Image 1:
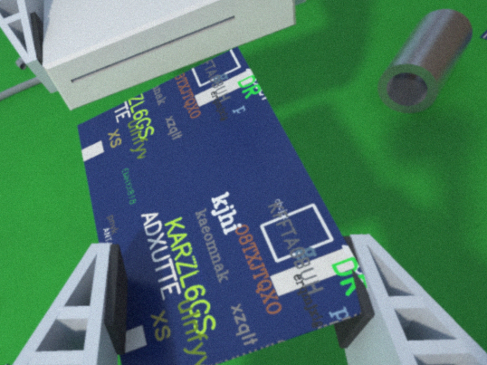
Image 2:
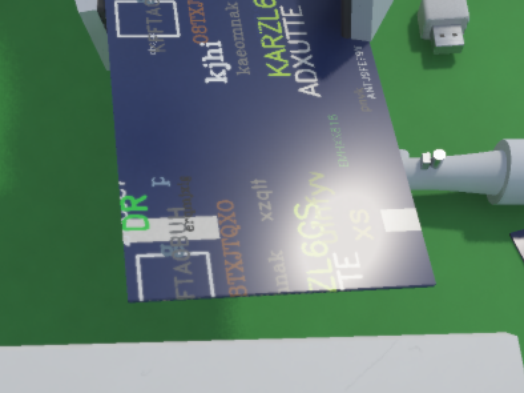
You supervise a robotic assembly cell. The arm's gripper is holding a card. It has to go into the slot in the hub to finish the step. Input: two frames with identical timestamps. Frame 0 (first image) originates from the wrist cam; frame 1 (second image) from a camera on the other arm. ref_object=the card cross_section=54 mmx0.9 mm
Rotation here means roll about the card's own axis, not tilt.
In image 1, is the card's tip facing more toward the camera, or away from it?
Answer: Away
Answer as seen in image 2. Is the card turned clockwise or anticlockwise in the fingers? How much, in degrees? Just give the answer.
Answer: Clockwise, 18°
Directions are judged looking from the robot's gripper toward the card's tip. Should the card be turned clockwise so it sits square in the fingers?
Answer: Yes
